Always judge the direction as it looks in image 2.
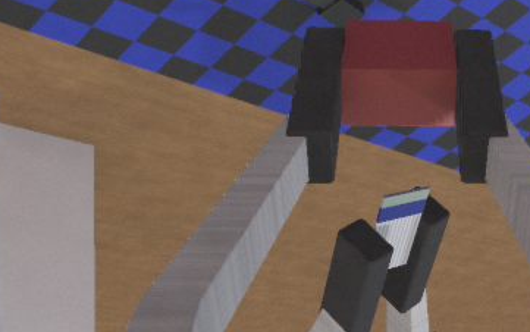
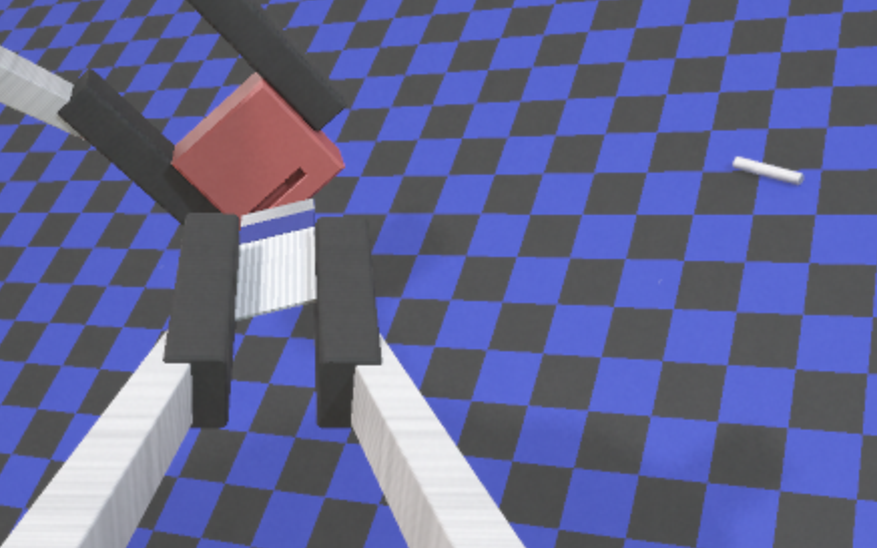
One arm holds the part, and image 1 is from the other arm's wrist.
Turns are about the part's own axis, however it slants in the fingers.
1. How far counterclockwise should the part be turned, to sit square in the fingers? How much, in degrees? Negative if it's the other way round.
-18.2
